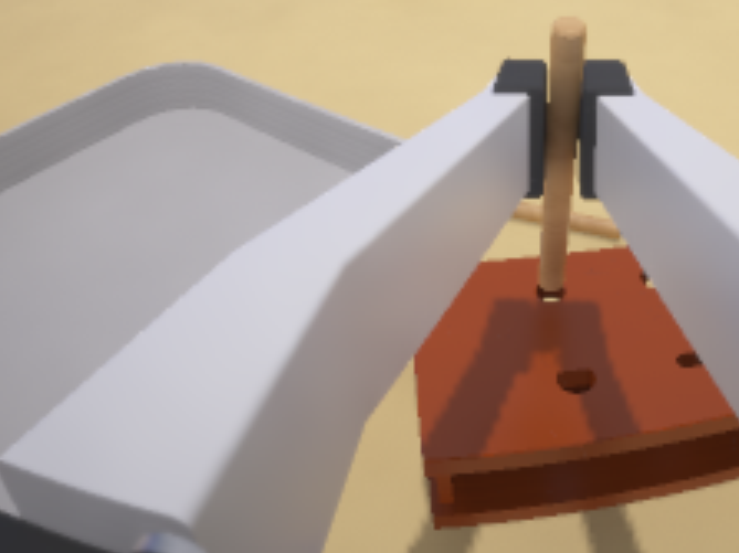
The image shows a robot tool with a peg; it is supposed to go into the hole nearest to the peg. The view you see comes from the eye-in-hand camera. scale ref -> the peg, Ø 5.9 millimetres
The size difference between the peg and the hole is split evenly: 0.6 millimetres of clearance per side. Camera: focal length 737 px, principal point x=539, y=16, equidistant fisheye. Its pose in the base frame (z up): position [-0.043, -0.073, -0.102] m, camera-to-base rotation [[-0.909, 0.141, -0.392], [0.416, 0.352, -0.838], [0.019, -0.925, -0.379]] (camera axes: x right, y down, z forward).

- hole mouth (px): x=550, y=291
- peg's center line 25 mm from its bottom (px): x=556, y=214
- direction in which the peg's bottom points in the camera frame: [-0.03, 0.83, 0.56]
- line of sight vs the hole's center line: 46.4°
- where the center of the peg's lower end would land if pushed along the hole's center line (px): x=550, y=298
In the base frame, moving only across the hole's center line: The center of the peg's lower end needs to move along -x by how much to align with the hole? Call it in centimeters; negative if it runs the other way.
0.11
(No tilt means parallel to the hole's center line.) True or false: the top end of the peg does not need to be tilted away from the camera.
False
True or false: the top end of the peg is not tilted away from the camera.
True
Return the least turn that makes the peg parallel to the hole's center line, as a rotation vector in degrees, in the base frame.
[11, -4, 0]
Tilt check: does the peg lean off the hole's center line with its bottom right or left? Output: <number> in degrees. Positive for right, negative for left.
-1.2
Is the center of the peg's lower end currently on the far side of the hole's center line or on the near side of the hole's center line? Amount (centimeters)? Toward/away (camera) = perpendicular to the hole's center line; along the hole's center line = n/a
0.24 cm to the near side
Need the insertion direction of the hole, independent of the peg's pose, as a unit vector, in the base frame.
[0.00, 0.00, -1.00]
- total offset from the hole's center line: 0.24 cm
